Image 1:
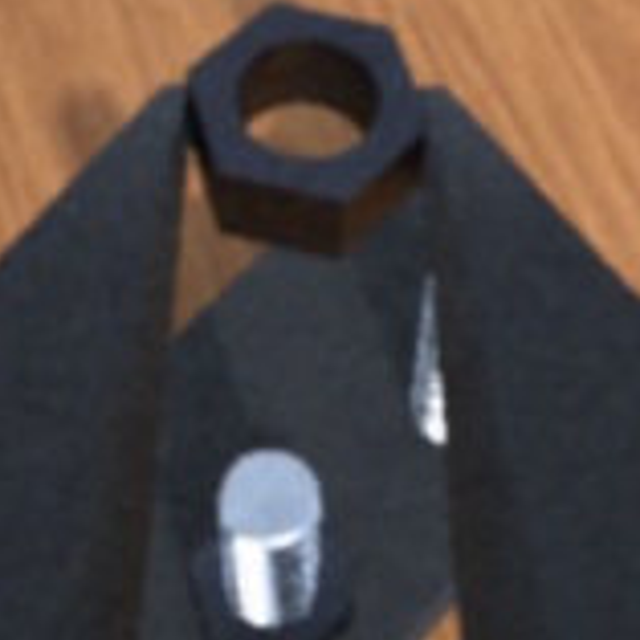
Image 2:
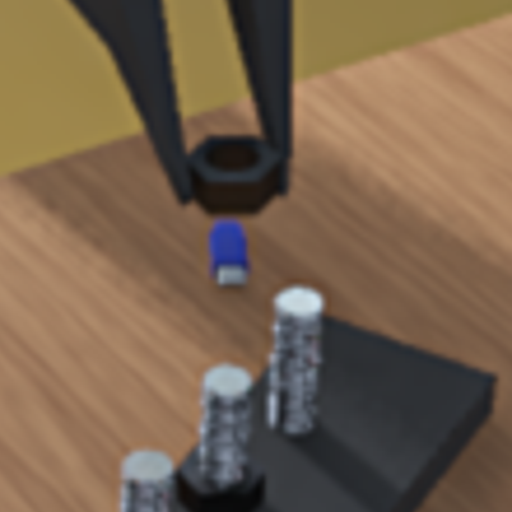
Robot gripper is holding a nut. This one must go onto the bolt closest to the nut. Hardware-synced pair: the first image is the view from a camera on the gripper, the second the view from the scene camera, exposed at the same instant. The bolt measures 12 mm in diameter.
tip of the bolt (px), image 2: (227, 379)
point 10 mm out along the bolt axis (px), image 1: (268, 460)

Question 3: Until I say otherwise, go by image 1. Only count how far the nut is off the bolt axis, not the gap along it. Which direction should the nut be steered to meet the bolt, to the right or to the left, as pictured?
It should be steered to the left.

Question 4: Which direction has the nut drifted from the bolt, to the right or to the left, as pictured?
It has drifted to the right.
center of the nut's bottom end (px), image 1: (302, 161)

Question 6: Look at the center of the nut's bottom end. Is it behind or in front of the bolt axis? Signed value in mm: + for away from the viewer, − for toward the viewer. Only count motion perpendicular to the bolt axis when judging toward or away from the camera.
7.6

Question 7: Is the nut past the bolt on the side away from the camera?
Yes
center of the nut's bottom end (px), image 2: (232, 194)
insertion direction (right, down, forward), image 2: [-0.06, 0.86, 0.51]
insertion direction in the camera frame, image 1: [-0.01, 0.63, 0.78]
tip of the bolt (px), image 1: (269, 495)
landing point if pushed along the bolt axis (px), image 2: (220, 400)
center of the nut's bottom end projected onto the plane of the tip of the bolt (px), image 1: (300, 433)
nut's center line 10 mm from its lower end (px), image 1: (308, 97)
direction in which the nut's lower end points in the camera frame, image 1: [-0.06, 0.63, 0.77]
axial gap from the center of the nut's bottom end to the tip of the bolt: 59.8 mm
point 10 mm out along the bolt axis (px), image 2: (229, 346)
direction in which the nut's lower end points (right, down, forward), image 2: [-0.02, 0.85, 0.52]
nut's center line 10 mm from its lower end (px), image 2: (232, 157)
